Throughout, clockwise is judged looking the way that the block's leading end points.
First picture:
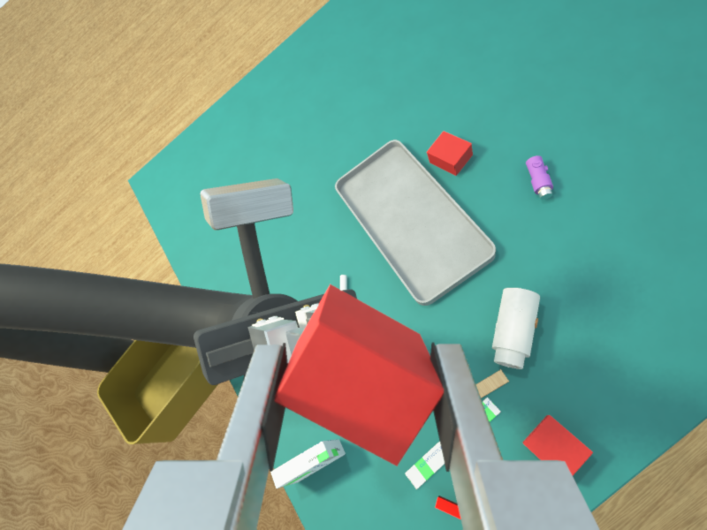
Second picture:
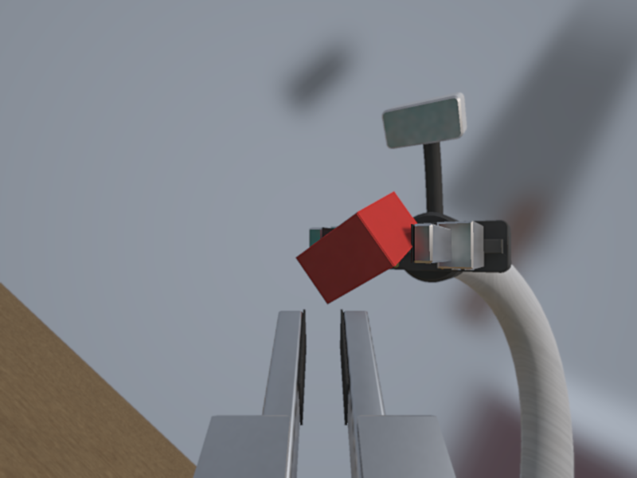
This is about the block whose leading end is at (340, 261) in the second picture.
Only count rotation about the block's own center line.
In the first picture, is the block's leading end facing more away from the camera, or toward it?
Away
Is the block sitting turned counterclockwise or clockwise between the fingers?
Clockwise
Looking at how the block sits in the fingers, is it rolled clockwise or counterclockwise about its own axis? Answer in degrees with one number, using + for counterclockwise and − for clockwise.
-30
